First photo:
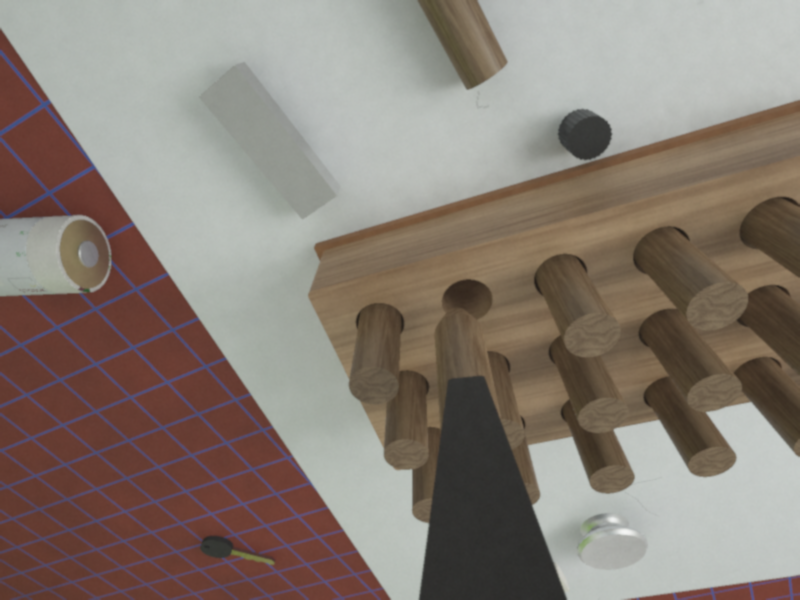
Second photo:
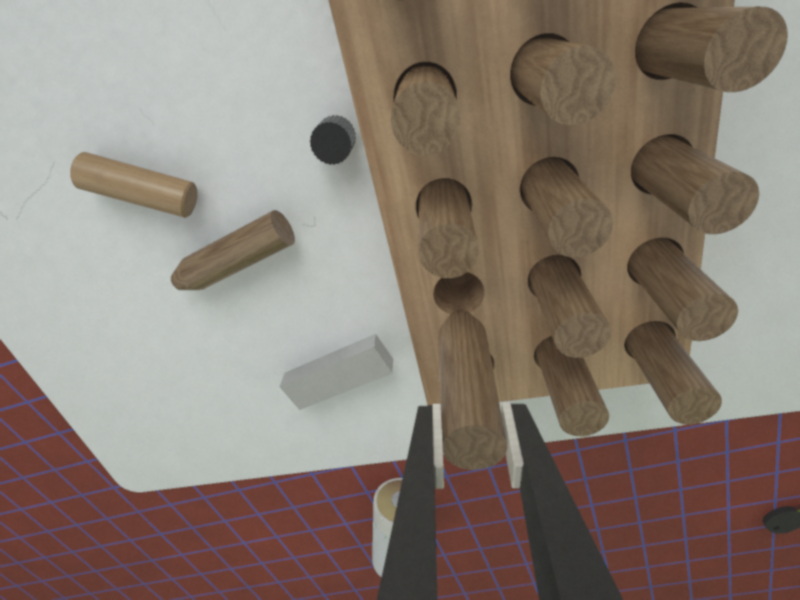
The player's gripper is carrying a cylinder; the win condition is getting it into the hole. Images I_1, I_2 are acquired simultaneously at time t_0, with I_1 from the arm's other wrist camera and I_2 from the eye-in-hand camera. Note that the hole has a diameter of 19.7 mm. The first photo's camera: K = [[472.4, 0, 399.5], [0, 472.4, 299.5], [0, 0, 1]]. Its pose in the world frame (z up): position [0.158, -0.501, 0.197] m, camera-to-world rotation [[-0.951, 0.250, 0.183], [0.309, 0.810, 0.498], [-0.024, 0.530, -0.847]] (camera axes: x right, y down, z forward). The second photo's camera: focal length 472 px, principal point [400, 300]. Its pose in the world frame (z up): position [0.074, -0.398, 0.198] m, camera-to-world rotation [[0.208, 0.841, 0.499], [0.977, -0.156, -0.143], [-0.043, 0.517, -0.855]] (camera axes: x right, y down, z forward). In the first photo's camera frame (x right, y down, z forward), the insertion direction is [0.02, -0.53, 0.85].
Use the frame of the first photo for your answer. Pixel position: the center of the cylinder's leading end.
[456, 317]
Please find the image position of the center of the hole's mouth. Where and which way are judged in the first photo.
[467, 301]
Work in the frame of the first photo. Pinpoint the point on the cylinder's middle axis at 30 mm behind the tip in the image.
[463, 370]
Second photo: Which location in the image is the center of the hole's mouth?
[458, 293]
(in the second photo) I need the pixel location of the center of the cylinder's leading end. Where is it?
[460, 319]
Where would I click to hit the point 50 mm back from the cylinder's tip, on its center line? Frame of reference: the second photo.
[471, 418]
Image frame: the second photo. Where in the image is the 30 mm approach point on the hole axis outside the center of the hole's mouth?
[464, 339]
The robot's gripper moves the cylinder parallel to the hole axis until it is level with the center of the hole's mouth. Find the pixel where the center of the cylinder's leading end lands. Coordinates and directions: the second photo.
[458, 304]
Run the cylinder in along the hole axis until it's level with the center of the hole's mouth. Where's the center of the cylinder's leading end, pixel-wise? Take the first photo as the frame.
[454, 302]
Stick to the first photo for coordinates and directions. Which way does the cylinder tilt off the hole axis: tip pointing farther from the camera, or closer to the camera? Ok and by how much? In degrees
0 degrees
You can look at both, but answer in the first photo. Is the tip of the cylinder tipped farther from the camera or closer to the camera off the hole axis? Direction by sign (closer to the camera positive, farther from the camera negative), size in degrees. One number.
0
